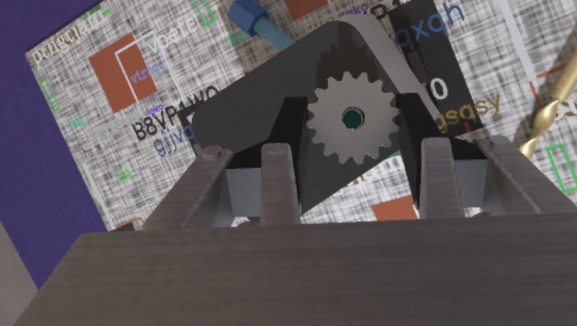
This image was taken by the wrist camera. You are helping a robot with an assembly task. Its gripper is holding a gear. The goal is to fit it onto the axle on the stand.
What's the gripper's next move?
It's lined up and straight, so slide it straight on.
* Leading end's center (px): (351, 119)
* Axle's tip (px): (352, 119)
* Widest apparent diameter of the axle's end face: 19 px
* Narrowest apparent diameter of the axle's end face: 19 px
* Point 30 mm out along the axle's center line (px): (355, 115)

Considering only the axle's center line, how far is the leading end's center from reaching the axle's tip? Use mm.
Hard to tell when looking along the axis: probably 0 to 8 mm. A look from the side would settle it.
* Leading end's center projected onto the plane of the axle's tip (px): (351, 119)
